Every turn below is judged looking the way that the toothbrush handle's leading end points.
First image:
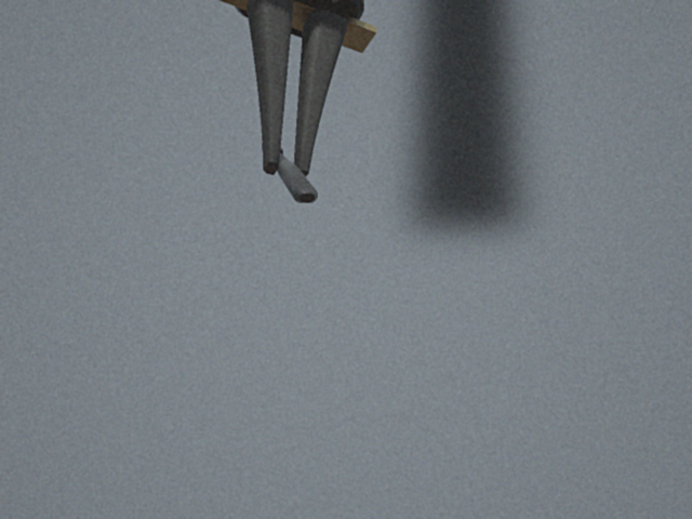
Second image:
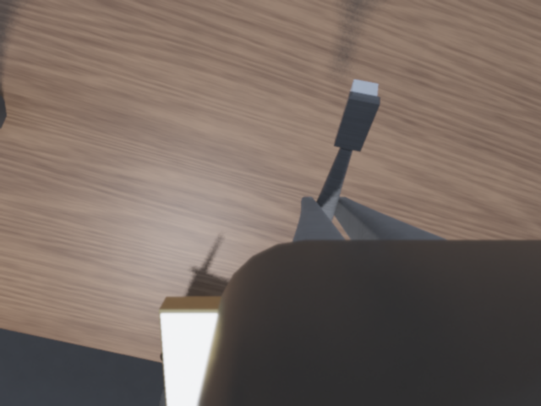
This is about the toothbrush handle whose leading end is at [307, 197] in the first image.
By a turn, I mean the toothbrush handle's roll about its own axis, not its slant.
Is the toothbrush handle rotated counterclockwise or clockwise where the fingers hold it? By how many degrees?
clockwise, 14°
